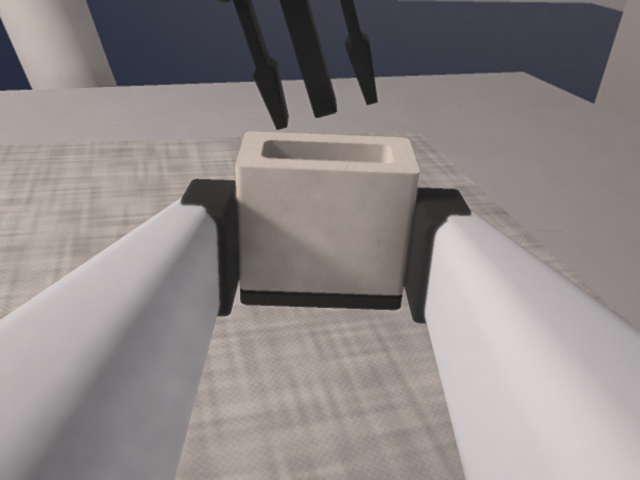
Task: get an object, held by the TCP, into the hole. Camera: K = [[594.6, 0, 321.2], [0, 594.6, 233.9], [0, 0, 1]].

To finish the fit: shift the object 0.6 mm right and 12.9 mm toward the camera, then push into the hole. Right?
No. Tilt the object's back end 18° right, pivoting on its leading end. Then make that move, and slide it straight in.

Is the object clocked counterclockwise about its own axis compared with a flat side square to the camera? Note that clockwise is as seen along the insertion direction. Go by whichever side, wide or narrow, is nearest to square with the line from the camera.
no
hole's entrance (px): (327, 151)
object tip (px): (326, 110)
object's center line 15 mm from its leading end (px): (305, 37)
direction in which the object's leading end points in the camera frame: [0.27, 0.83, 0.48]
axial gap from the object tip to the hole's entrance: 3.4 mm
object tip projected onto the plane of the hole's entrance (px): (325, 126)
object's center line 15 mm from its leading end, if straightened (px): (330, 34)
